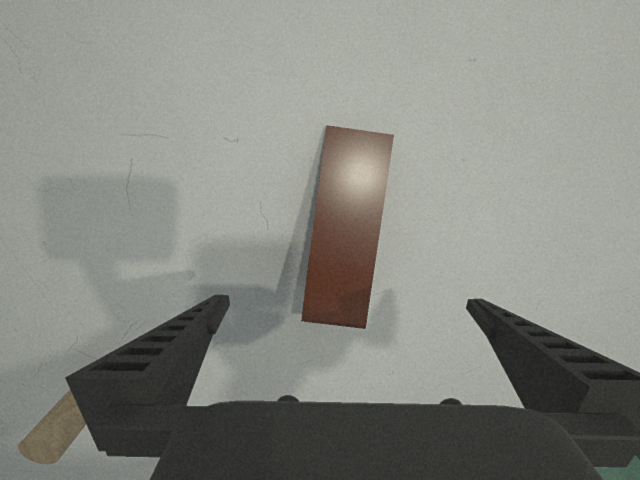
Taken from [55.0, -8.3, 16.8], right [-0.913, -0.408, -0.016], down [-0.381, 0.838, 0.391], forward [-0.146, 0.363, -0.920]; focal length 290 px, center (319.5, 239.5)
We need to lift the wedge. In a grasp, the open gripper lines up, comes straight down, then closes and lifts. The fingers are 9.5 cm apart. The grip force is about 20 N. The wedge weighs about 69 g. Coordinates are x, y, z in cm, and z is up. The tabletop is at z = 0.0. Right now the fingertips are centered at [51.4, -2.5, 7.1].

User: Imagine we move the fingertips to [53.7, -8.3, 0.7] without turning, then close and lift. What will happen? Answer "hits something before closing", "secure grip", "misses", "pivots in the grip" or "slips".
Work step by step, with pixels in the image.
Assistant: Open fingertips: [255, 126] and [439, 128]
Their height above the table: 0.7 cm
Way in: clear.
Between the pads: nothing. They close 0.3 cm short of it.
Answer: misses

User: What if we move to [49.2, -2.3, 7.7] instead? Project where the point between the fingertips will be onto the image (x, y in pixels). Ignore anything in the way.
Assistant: [396, 333]

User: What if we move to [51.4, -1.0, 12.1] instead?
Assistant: [336, 458]
